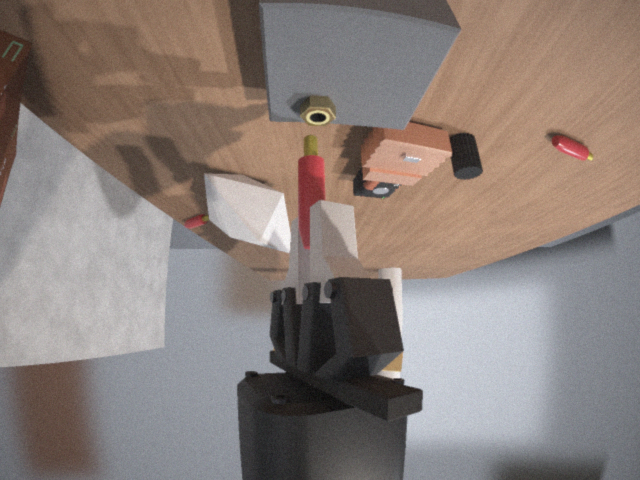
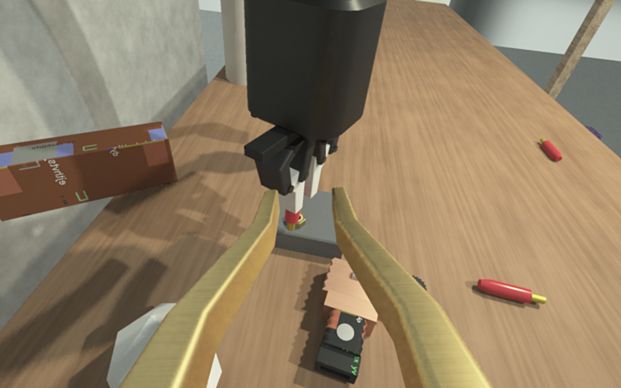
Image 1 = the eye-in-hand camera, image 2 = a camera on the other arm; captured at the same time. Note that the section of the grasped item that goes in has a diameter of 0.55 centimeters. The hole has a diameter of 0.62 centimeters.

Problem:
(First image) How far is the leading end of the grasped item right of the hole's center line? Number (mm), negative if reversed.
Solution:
-3
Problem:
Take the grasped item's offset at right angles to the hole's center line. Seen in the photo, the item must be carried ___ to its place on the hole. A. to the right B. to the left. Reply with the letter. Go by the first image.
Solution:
A
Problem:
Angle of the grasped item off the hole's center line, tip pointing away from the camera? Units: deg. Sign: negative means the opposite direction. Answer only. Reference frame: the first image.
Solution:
-2
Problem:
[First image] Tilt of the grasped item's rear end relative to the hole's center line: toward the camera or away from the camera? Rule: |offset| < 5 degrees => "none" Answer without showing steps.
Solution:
none
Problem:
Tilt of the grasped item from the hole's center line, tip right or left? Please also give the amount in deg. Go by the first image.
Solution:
left, 2 degrees
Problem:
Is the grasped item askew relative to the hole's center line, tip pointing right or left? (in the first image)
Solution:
left
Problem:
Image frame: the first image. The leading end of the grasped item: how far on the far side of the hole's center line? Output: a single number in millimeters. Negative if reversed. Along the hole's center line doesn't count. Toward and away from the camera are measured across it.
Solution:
13
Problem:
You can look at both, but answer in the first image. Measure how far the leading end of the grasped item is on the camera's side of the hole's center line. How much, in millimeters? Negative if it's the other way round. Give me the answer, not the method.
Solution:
-13
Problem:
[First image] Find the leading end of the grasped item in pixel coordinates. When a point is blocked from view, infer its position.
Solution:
x=310, y=137
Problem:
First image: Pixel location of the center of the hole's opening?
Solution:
x=317, y=117
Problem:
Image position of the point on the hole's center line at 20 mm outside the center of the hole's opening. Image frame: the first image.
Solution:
x=317, y=165
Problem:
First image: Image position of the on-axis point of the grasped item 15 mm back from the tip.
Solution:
x=311, y=170
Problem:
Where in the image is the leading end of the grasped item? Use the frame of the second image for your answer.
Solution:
x=290, y=229
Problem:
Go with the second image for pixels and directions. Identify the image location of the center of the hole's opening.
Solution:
x=297, y=217
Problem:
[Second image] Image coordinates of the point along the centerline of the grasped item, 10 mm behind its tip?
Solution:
x=291, y=219
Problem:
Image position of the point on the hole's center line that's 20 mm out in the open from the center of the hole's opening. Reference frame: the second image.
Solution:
x=298, y=197
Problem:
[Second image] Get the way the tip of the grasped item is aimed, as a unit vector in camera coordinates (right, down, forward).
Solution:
[-0.12, 0.73, 0.67]
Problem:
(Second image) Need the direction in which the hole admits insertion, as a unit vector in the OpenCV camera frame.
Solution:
[-0.09, 0.76, 0.65]
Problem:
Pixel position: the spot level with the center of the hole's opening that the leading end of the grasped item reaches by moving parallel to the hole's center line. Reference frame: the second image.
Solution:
x=290, y=229
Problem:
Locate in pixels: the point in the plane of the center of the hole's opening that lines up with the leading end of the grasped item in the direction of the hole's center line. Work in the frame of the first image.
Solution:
x=310, y=136
